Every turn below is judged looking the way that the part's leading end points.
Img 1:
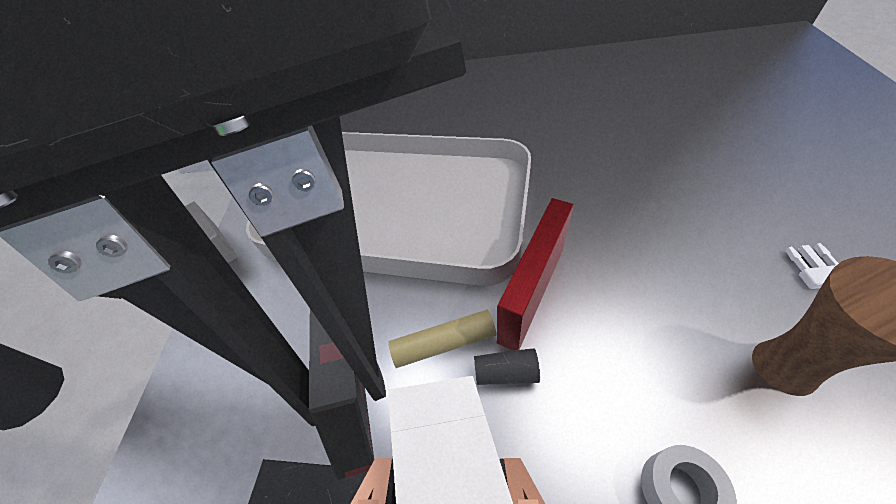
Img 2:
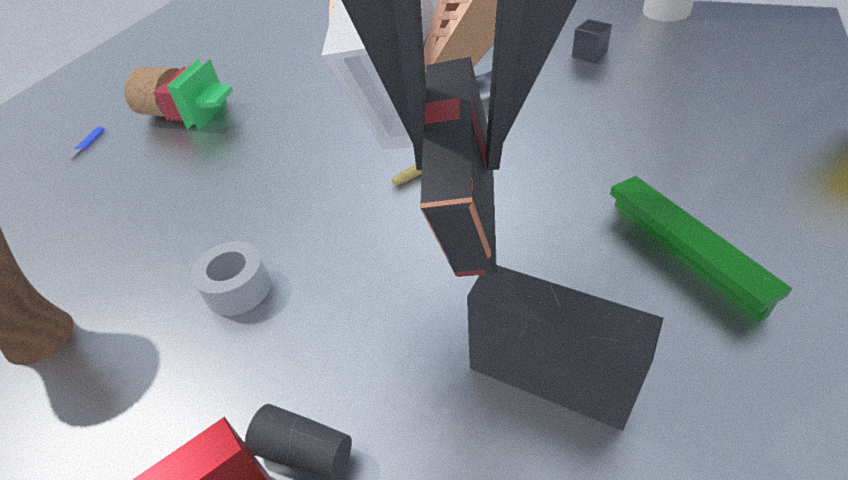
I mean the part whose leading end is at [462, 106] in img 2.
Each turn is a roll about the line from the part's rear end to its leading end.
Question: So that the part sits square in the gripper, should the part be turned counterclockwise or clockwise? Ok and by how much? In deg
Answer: 12° clockwise
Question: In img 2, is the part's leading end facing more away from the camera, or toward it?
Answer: Away
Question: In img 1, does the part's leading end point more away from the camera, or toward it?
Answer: Toward
